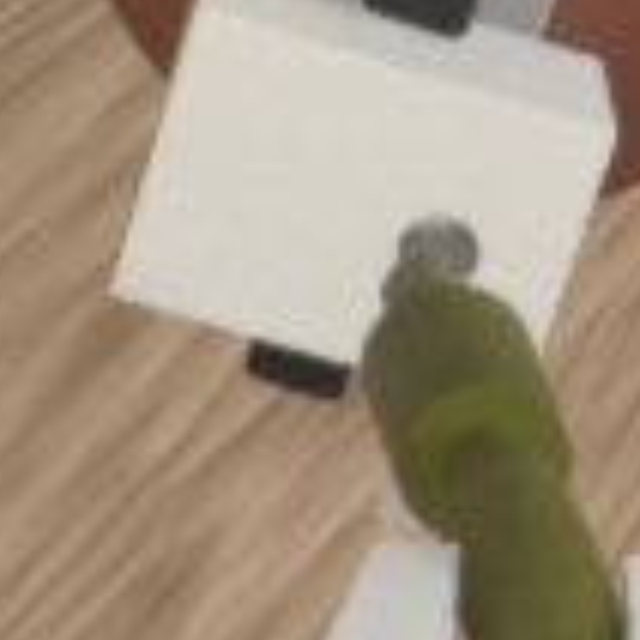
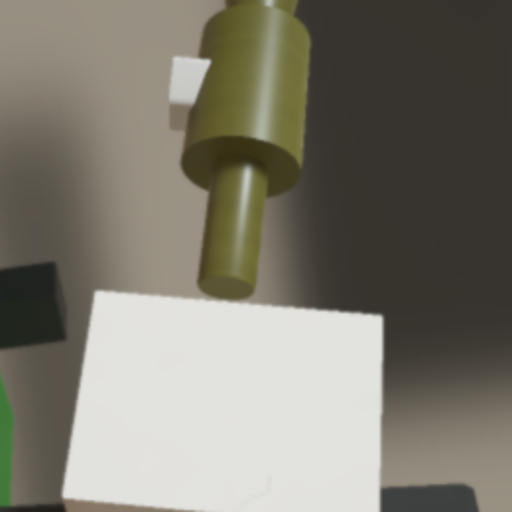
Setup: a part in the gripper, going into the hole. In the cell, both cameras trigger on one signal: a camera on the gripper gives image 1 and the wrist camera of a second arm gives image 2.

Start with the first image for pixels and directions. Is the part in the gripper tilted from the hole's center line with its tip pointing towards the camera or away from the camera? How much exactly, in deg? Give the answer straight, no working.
1° towards
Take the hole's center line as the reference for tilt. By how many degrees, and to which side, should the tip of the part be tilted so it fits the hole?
7° to the right
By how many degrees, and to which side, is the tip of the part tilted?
7° to the left
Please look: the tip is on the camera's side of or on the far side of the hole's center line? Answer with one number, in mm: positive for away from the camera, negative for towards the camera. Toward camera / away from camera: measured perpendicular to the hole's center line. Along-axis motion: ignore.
-0.4
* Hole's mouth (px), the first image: (437, 253)
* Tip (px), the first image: (419, 290)
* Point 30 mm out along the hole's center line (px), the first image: (447, 440)
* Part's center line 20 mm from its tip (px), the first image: (467, 421)
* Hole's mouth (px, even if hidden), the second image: (220, 357)
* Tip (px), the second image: (226, 288)
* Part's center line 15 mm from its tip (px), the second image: (243, 139)
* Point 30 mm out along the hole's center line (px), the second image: (246, 79)
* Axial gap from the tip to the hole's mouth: 7.5 mm
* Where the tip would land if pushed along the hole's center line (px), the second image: (218, 364)
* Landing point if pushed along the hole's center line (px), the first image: (417, 248)
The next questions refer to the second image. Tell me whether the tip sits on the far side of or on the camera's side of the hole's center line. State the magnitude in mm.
1.4 mm to the far side
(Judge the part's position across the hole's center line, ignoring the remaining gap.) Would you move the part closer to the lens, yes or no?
Yes
